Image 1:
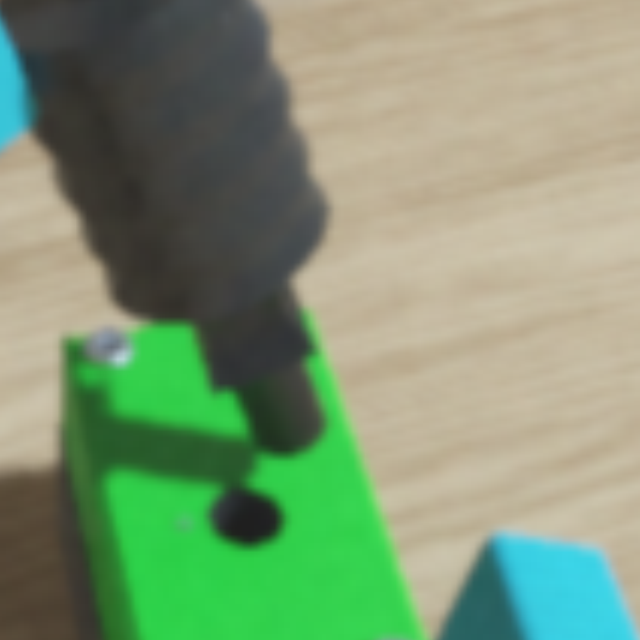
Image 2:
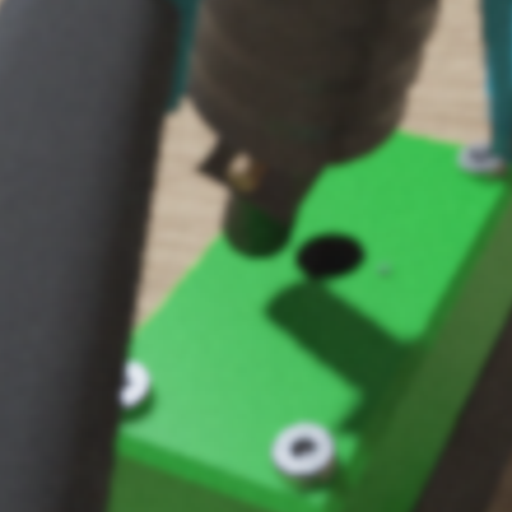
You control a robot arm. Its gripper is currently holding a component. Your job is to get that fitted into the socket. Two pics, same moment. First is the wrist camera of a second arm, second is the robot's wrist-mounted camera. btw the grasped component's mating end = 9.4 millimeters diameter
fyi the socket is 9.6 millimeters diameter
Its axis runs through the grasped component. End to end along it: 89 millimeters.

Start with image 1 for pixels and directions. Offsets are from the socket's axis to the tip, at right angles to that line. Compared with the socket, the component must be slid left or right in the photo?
Left
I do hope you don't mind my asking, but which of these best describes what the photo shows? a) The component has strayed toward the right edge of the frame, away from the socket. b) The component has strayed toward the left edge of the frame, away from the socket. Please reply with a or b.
a
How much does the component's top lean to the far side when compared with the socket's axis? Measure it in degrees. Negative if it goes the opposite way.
1
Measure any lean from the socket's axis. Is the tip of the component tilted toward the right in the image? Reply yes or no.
yes
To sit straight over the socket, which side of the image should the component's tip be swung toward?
Left
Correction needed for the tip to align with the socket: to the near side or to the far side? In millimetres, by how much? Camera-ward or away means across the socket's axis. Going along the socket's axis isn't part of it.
near side, 8.2 mm
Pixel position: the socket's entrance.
(246, 517)
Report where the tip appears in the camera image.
(291, 432)
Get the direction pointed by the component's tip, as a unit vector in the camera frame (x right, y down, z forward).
[0.40, 0.61, 0.69]
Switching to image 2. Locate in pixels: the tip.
(256, 229)
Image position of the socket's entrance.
(329, 255)
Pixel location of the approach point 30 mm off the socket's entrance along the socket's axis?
(308, 54)
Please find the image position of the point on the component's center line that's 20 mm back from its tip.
(282, 130)
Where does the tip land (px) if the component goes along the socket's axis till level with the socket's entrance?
(262, 275)
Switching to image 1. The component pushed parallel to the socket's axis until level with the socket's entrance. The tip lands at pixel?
(284, 470)
